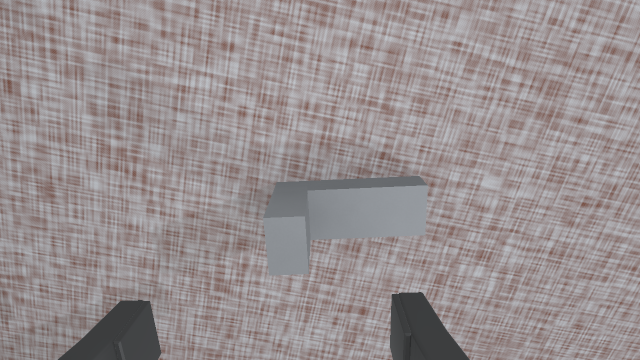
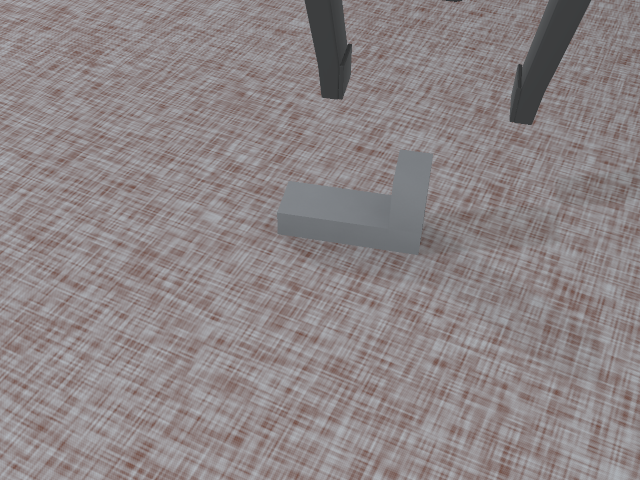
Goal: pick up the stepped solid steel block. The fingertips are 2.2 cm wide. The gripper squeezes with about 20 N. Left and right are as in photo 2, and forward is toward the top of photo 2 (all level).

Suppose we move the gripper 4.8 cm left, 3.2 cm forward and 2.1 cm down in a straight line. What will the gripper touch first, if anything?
Nothing
